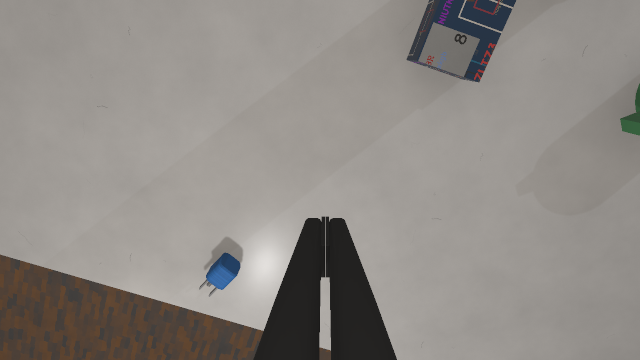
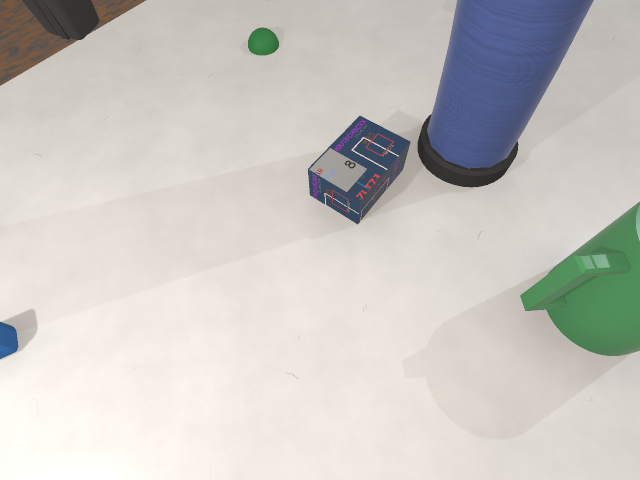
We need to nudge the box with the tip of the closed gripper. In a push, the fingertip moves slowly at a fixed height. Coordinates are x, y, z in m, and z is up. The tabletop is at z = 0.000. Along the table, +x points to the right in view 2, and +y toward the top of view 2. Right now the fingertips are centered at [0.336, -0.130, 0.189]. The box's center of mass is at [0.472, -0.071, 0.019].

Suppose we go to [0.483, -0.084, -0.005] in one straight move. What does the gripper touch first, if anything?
The box
